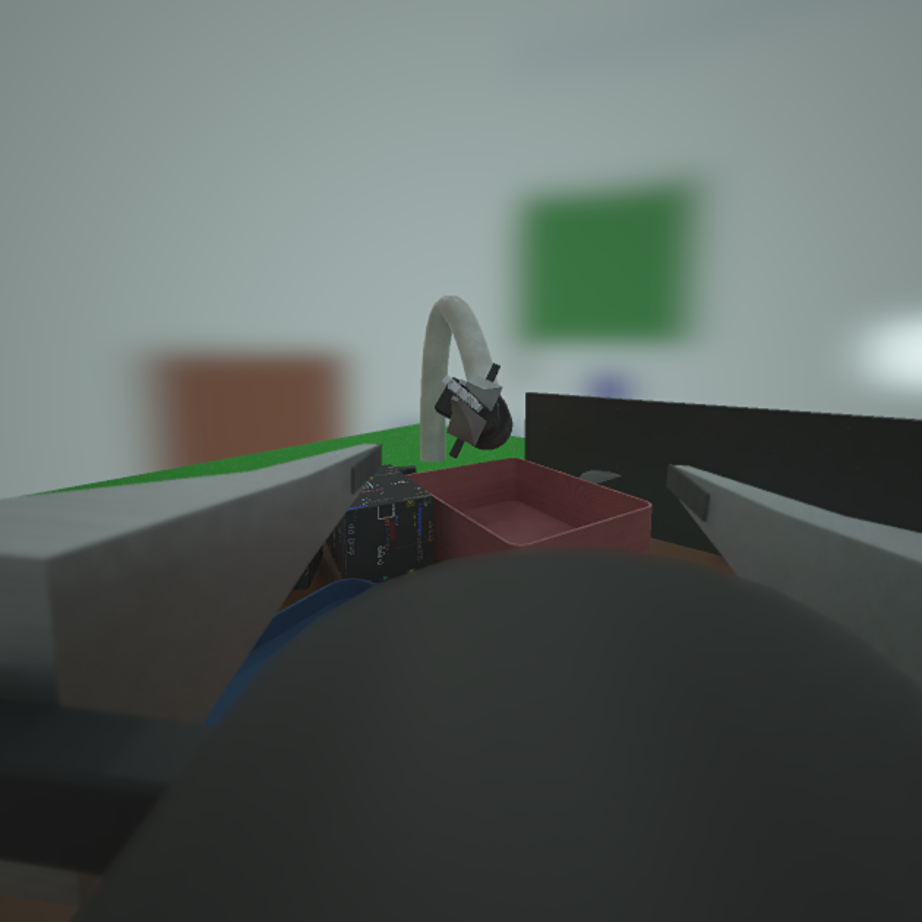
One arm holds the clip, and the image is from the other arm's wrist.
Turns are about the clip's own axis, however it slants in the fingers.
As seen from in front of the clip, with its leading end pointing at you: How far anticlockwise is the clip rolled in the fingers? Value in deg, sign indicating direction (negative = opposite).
-11
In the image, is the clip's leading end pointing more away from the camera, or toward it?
Toward
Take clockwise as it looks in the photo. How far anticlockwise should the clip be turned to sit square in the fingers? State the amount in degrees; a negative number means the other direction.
11
